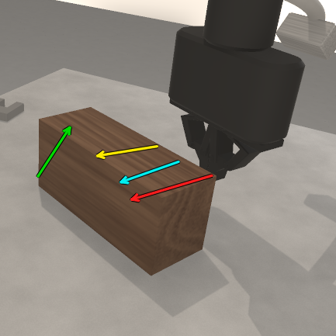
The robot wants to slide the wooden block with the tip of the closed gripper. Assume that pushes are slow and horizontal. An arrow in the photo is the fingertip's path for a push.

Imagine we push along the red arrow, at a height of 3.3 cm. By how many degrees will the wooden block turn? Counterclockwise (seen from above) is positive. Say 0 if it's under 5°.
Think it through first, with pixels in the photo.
The push goes from (211, 175) to (131, 199).
In the photo, it goes mostly left.
The center of mass is at (117, 181).
The push's line passes below the center of mass.
Pushing left, below the center of mass, turns it clockwise.
Answer: -18
